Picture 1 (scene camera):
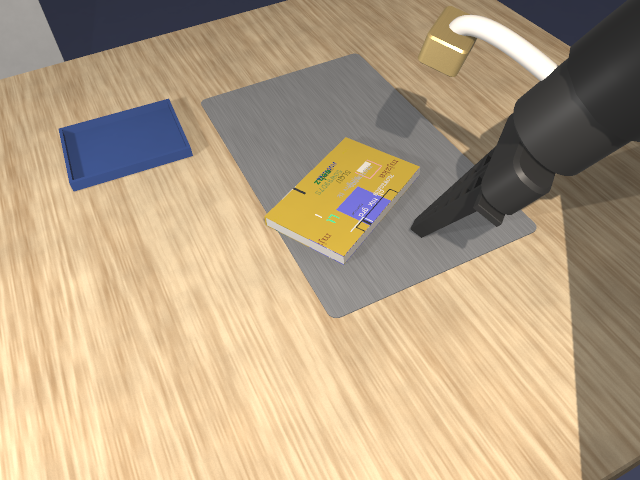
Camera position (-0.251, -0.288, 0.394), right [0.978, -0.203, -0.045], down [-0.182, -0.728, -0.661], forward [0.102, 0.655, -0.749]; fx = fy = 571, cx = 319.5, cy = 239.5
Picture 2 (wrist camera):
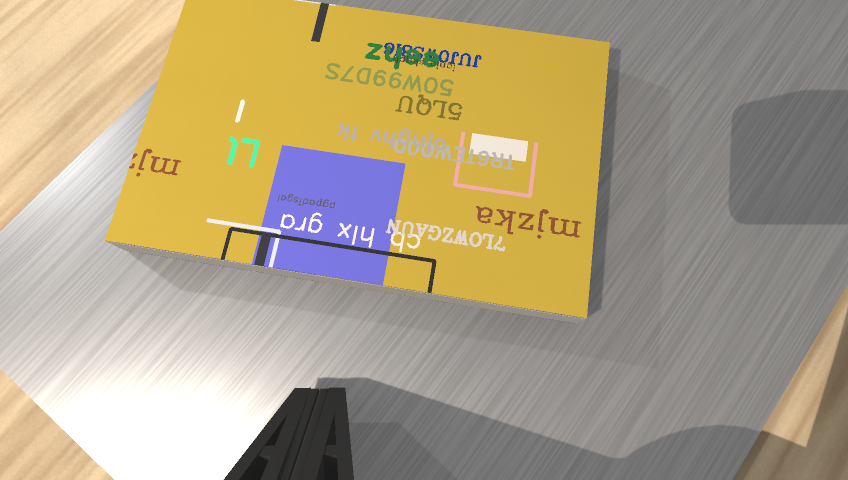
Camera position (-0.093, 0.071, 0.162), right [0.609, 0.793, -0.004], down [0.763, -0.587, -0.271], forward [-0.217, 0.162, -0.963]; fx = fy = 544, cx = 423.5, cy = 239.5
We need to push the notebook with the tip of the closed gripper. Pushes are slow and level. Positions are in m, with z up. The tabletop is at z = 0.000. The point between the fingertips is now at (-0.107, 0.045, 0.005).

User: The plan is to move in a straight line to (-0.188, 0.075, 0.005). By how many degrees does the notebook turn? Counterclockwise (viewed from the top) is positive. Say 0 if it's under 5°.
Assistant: -30

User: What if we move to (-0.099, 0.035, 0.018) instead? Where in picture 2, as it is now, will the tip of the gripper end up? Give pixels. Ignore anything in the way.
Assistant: (296, 463)

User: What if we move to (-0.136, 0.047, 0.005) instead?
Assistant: (272, 323)
